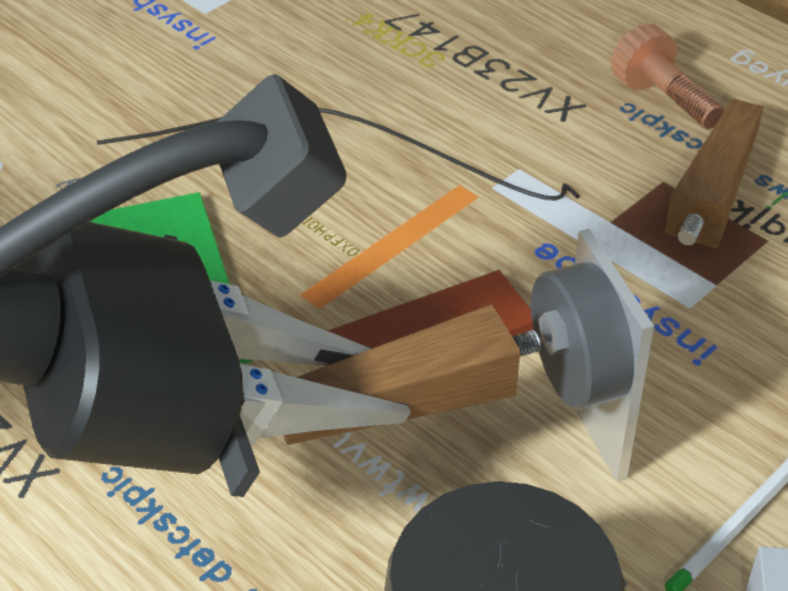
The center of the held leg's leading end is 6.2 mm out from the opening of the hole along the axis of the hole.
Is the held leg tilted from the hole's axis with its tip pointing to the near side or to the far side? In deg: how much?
Far side, 2°
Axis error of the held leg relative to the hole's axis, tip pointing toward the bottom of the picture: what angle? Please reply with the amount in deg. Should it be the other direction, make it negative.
-1
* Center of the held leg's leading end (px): [536, 340]
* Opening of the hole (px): [547, 334]
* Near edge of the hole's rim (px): [551, 333]
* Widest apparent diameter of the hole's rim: 24 px
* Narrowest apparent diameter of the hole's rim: 8 px
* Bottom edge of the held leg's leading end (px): [539, 351]
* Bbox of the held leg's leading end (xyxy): [531, 330, 541, 351]
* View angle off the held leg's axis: 70°
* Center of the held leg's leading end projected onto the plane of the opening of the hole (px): [549, 337]
